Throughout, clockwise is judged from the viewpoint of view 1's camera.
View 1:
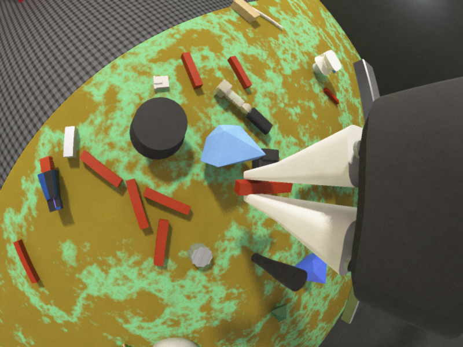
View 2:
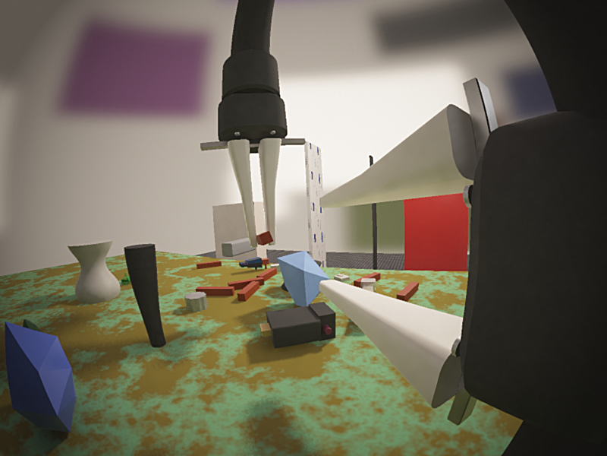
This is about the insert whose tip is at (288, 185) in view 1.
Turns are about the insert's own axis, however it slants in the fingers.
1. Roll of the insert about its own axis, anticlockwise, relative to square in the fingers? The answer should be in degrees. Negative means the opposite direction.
-17
